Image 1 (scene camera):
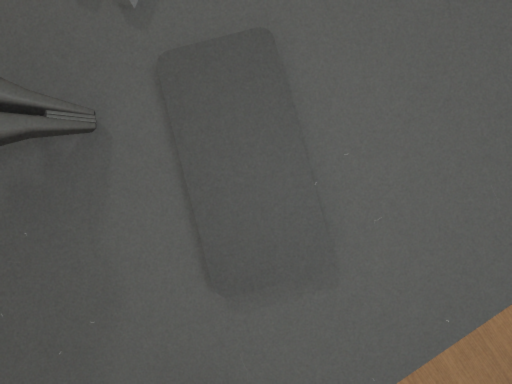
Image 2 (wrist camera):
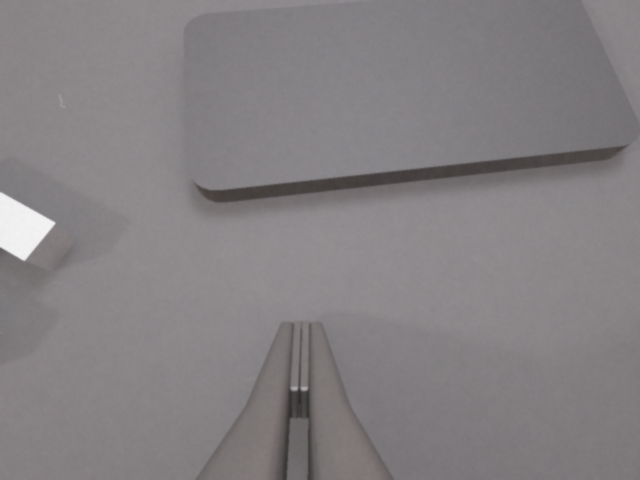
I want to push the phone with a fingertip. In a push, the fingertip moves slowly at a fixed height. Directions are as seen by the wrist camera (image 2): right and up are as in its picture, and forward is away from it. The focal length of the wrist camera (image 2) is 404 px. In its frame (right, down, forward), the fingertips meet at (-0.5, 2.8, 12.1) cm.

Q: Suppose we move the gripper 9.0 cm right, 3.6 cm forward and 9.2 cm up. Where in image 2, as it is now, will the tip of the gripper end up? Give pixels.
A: (537, 76)

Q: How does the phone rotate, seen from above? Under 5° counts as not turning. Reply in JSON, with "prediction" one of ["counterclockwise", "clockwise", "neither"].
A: {"prediction": "counterclockwise"}
